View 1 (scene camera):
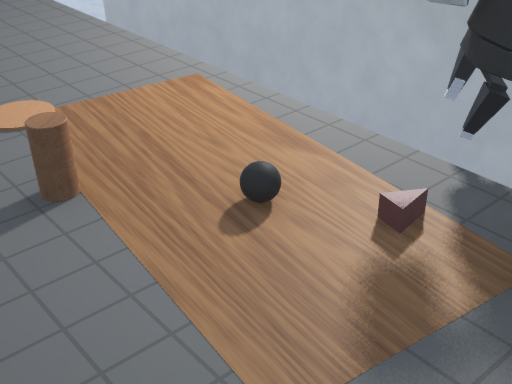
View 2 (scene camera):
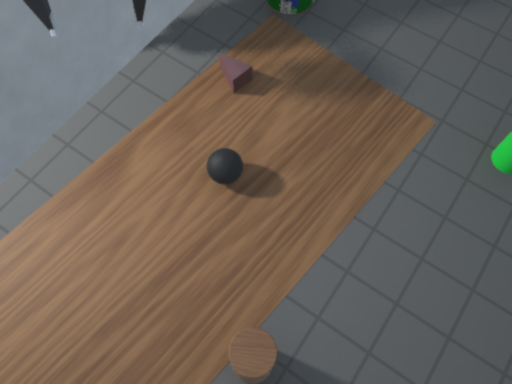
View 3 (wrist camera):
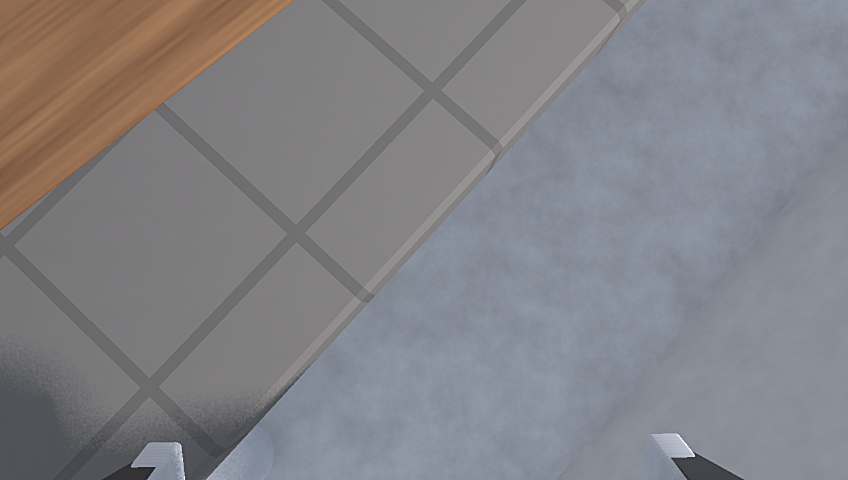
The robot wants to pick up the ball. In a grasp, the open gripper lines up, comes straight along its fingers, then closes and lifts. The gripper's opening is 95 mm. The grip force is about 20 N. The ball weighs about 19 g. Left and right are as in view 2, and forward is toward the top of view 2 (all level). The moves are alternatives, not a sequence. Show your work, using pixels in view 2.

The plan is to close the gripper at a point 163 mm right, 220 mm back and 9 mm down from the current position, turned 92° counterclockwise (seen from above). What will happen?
Open fingertips: (222, 158) and (236, 241)
Their height above the table: 26 mm
Way in: a finger hits the ball at (218, 153).
Answer: A finger hits the ball on the way in.

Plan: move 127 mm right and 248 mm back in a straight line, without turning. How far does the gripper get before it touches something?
Path of the gripper's tip: (98, 30) to (190, 220)
Height above the table: 35 mm to 35 mm
After 204 mm, a finger hits the ball at (213, 155).
Answer: About 204 mm

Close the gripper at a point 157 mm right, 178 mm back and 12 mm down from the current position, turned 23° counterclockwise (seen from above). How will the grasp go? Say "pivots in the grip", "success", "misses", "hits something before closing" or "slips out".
Open fingertips: (184, 184) and (261, 144)
Their height above the table: 23 mm
Way in: clear.
The fingers overlap it by 16 mm from their tips.
Width at the pads: 37 mm
Once gripped, the pads press on it about 10° from head-on.
Weight: about 19 g
Center of mass: (225, 166)
The pads can hold that.
Answer: success
